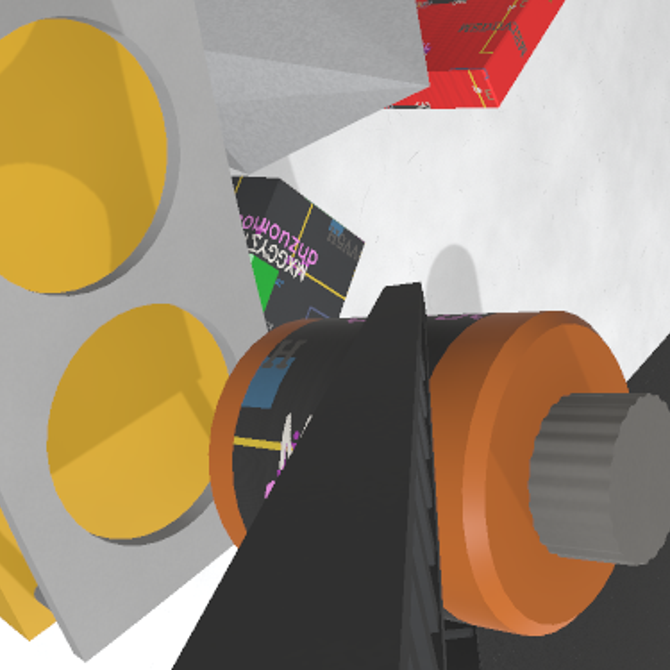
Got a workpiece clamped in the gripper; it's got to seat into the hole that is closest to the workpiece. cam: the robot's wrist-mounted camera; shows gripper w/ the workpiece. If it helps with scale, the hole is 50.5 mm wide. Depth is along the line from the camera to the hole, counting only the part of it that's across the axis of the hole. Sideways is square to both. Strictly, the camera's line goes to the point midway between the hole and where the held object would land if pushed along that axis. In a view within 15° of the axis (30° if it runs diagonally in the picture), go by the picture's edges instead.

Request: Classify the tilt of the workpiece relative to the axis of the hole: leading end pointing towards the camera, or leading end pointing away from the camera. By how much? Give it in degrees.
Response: 6 degrees away
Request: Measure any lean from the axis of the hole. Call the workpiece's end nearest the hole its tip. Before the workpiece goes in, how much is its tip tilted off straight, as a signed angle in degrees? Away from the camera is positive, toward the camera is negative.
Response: +6°
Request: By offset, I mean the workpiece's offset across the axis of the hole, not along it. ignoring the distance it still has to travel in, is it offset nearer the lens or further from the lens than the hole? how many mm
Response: further from the lens, 7.7 mm
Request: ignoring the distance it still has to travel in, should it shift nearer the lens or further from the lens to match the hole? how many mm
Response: nearer the lens, 7.7 mm
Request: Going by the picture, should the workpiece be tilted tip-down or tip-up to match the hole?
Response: tip-up
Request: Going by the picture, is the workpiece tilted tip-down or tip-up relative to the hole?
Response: tip-down
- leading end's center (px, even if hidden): (306, 449)
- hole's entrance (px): (153, 427)
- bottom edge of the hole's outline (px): (115, 543)
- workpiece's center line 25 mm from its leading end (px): (412, 461)
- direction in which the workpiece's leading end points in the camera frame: [-0.78, 0.09, 0.61]
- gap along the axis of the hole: 33.6 mm
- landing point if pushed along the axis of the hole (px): (189, 410)
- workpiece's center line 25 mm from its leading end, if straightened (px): (417, 483)
